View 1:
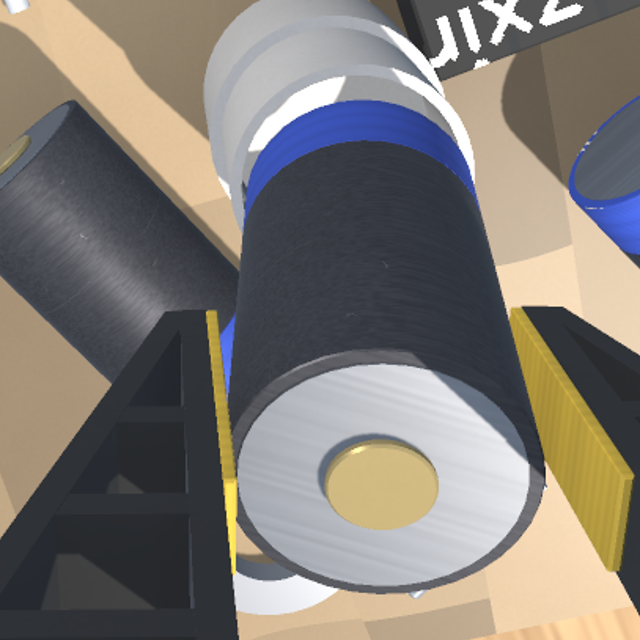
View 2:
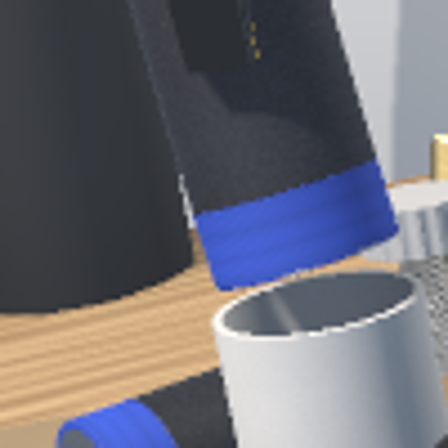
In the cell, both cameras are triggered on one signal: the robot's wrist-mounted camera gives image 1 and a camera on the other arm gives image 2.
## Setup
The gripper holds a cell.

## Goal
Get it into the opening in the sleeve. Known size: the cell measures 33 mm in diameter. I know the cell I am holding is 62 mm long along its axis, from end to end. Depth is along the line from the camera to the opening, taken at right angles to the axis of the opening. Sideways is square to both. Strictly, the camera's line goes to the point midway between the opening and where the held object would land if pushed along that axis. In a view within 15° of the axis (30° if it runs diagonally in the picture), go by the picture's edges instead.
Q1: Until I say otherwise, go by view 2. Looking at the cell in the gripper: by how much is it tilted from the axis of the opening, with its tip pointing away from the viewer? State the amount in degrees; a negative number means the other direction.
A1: -8
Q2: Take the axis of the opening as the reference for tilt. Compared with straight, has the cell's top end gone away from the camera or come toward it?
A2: Away
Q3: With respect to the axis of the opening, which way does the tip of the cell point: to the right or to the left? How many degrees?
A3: 7° right
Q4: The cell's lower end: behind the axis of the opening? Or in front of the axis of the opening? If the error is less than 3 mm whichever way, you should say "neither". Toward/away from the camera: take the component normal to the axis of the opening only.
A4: neither
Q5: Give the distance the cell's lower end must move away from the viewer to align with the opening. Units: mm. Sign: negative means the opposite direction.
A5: -0.2
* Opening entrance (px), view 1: [352, 183]
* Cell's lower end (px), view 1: [358, 201]
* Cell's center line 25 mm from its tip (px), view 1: [365, 293]
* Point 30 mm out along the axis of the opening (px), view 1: [387, 258]
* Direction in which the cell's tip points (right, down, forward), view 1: [0.12, -0.49, 0.87]
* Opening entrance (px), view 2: [318, 302]
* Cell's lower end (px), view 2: [308, 260]
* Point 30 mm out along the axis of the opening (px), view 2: [286, 131]
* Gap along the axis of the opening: 7.4 mm
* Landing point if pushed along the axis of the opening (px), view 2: [316, 302]
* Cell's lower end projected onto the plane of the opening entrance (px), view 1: [350, 185]
